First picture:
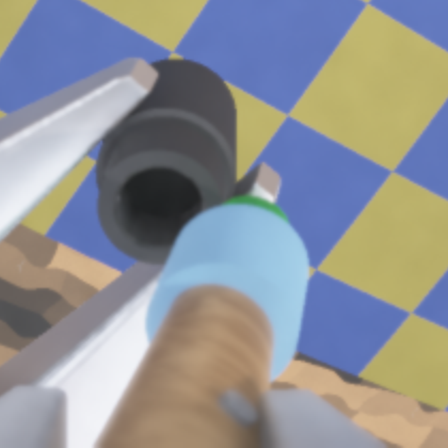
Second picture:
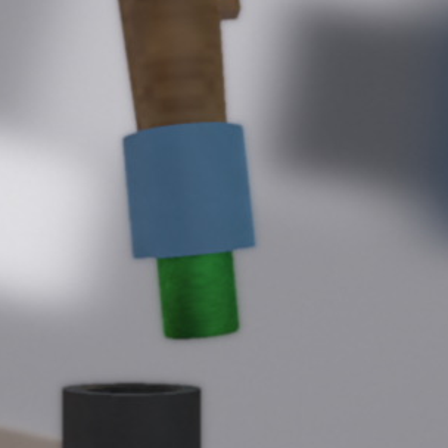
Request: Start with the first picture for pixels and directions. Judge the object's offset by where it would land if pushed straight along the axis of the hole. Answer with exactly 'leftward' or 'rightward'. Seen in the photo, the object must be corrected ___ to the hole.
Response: leftward
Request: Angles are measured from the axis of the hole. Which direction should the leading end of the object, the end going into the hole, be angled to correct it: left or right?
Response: left
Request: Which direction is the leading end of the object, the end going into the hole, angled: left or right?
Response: right
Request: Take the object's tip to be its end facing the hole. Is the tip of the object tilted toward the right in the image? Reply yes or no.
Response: yes
